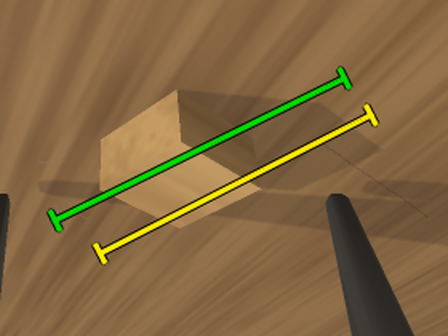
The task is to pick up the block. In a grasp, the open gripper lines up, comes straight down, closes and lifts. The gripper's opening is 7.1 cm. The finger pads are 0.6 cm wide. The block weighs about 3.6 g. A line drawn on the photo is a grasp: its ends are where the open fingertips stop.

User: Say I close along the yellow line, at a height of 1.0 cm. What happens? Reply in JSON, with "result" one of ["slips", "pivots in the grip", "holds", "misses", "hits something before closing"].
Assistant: {"result": "holds"}
